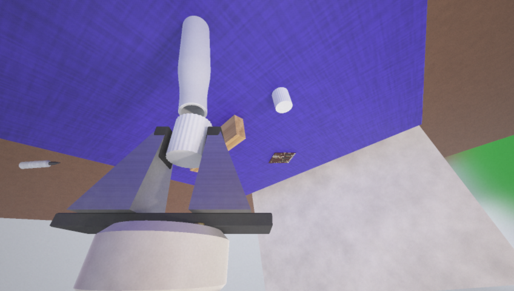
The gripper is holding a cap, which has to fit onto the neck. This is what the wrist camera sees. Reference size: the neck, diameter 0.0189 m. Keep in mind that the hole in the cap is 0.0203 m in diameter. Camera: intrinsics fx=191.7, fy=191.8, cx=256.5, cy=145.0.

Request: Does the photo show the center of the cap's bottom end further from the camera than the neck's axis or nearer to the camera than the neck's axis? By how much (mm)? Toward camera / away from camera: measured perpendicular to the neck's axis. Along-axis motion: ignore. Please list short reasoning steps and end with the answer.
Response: Leading end at (194, 125), neck at (193, 113)
Gap along the axis ≈ 7.4 mm
Pushed straight on, it lands at (194, 116)
Its miss has a component of 3.6 px further from the camera
Scale that way ≈ 0.97 px/mm
Offset = 3.6 / 0.97 = 3.7 mm
Final answer: 3.7 mm further

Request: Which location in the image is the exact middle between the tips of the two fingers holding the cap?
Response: (192, 134)

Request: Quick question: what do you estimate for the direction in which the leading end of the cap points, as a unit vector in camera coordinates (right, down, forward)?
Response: [0.00, -0.84, 0.54]
